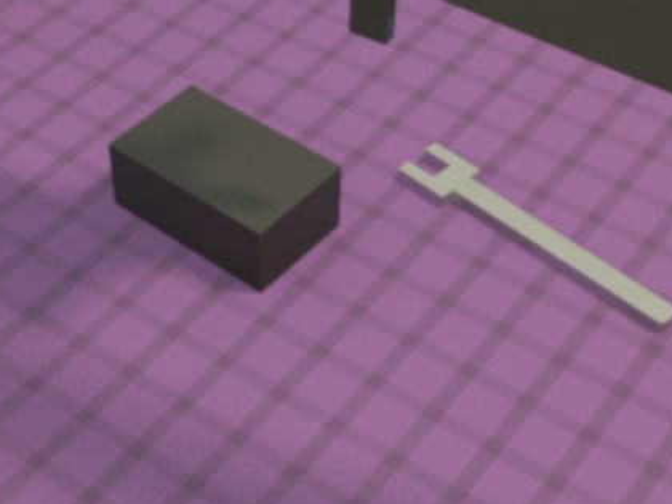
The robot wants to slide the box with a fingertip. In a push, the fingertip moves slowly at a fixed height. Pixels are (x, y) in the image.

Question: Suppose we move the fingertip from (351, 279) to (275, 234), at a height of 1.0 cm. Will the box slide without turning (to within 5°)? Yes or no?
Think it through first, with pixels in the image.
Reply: In the image, it goes mostly left.
The center of mass is at (224, 185). Projected to the push's height, it's at (225, 202).
The push's line passes through the center of mass.
Pushing left, through the center of mass, slides it with almost no turn.
Answer: Yes
